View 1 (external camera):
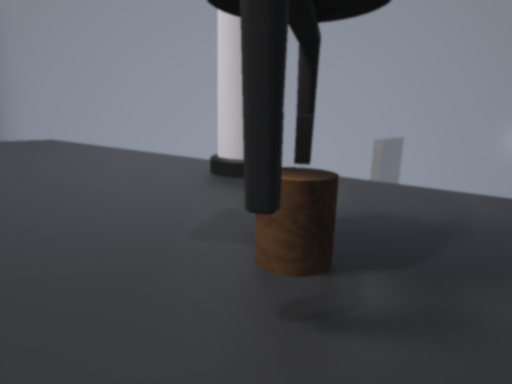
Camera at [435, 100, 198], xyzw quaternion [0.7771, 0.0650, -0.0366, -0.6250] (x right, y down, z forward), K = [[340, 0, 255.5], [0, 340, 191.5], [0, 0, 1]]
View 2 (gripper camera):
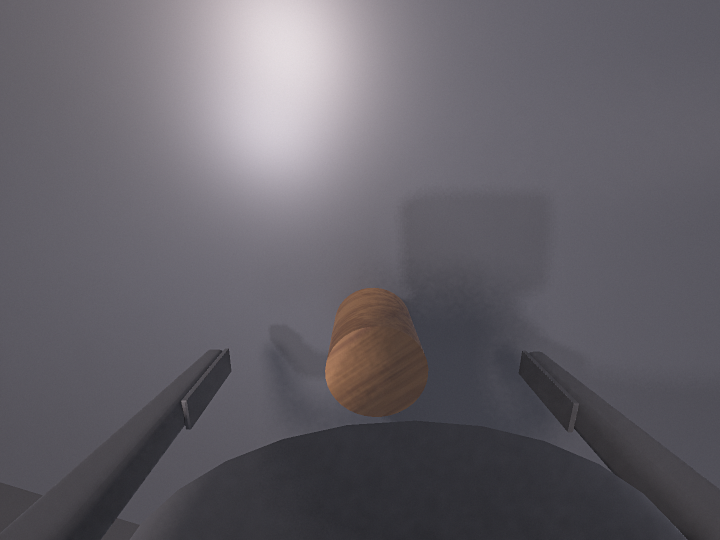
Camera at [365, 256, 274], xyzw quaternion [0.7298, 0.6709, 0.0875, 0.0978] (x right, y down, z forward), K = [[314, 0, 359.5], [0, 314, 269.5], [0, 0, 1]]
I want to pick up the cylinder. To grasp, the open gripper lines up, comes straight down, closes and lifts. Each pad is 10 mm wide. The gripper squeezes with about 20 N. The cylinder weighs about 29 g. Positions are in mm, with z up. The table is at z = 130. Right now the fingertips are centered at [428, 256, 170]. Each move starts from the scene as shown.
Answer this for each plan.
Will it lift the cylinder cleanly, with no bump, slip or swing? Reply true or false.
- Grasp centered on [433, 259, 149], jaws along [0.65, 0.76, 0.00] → true
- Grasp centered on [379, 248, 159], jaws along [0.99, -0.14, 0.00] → false
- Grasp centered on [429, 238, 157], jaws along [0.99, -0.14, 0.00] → false
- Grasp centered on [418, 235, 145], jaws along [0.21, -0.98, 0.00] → false
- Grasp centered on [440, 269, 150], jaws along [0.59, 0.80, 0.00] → true
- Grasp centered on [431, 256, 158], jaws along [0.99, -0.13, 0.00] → true
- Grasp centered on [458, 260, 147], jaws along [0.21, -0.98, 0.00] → false
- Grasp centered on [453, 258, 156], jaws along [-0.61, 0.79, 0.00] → false
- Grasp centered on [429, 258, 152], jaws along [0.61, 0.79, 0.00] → true
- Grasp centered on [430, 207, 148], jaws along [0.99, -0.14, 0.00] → false
